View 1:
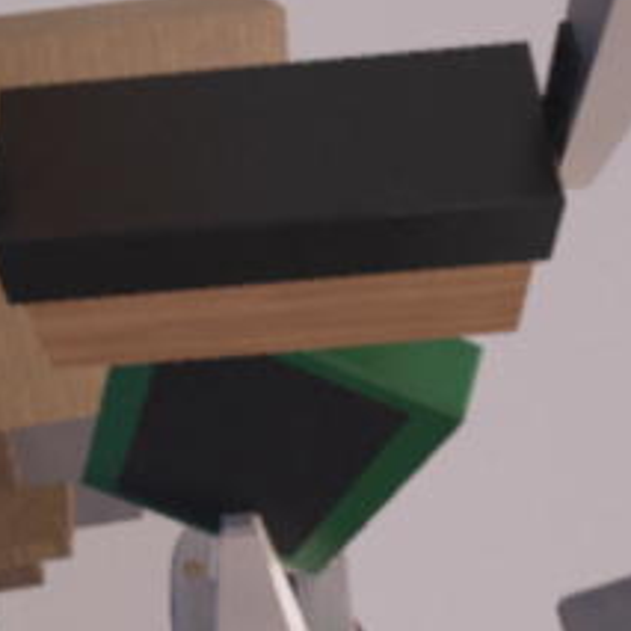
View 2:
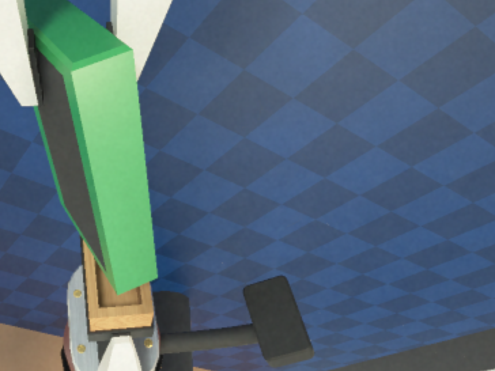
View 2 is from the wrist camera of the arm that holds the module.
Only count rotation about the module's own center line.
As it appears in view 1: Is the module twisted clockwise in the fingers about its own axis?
Yes

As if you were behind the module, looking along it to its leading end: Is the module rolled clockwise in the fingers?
No
